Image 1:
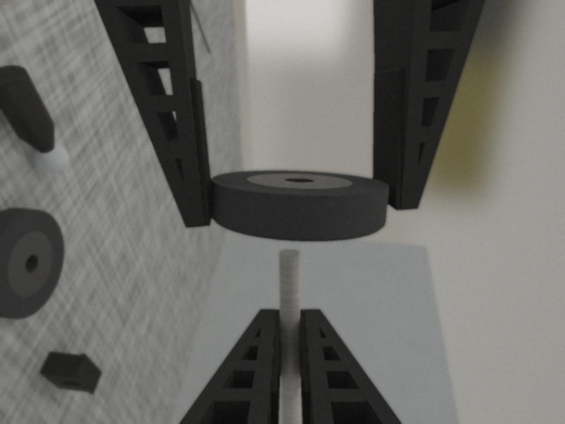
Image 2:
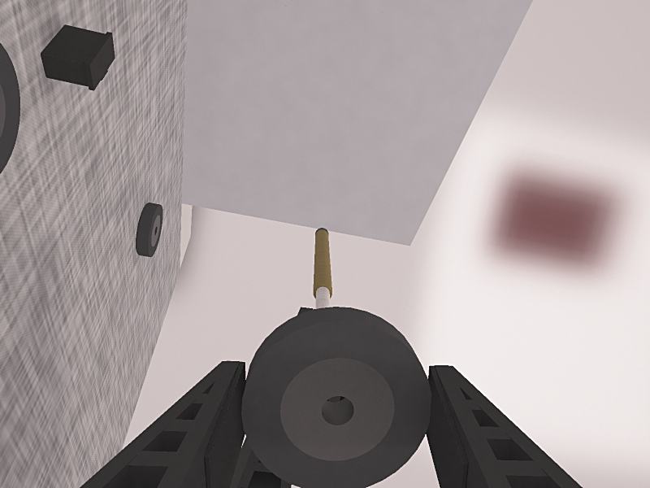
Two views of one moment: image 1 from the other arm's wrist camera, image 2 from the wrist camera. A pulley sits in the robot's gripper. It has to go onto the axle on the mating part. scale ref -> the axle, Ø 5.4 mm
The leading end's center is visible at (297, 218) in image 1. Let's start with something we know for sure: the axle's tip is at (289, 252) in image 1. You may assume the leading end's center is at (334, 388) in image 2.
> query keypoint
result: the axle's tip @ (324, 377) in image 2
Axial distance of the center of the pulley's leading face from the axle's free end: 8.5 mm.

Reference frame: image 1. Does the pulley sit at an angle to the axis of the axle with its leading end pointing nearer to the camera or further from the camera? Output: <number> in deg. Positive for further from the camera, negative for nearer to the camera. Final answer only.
-2
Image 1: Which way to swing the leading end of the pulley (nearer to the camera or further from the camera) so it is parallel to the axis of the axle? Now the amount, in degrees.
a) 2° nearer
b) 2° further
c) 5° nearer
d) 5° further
b
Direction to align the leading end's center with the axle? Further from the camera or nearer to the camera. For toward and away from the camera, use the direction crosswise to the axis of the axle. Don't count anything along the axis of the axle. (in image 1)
nearer
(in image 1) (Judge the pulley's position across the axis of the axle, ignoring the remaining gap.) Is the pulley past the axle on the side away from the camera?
Yes
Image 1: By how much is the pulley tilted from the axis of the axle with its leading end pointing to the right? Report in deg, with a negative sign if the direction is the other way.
-3
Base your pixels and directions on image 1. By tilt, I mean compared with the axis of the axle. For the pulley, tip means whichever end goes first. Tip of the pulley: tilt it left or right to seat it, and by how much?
Right by 3°
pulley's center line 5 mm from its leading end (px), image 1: (298, 199)
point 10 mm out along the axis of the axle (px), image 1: (289, 215)
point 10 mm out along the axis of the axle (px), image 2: (324, 398)
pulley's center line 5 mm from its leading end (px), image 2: (336, 399)
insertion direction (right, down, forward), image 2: [-0.01, -0.25, 0.97]
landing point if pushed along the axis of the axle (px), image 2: (333, 371)
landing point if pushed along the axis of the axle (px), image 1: (297, 249)
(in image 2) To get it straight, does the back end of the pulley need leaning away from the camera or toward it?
Away from the camera
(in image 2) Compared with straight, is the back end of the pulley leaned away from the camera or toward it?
Toward the camera
